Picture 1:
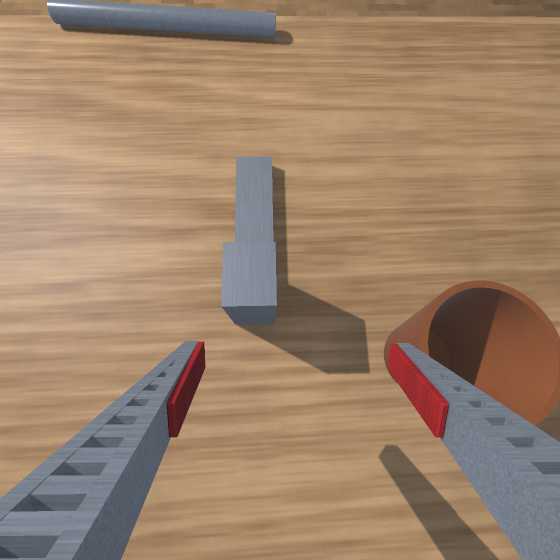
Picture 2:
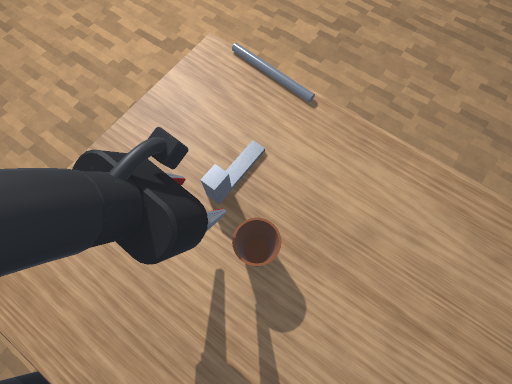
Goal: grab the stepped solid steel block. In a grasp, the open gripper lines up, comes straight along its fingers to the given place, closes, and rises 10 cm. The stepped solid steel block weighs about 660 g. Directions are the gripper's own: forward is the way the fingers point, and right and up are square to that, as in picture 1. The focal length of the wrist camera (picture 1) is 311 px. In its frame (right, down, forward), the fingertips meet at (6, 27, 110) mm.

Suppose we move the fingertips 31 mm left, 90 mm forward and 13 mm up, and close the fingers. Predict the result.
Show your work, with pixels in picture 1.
Open fingertips: (183, 265) and (289, 267)
Their height above the table: 29 mm
Way in: clear.
The fingers overlap it by 43 mm from their tips.
Width at the pads: 28 mm
Once gripped, the pads press on it head-on.
Weight: about 660 g
Center of mass: (253, 261)
The pads can hold that.
Answer: It's held firmly, and lifts cleanly.

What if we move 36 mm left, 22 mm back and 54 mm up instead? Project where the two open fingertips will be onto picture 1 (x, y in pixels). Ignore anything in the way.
(25, 189) and (298, 195)

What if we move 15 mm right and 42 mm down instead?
(248, 455) and (414, 455)

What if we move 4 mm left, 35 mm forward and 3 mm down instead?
(211, 324) and (351, 326)
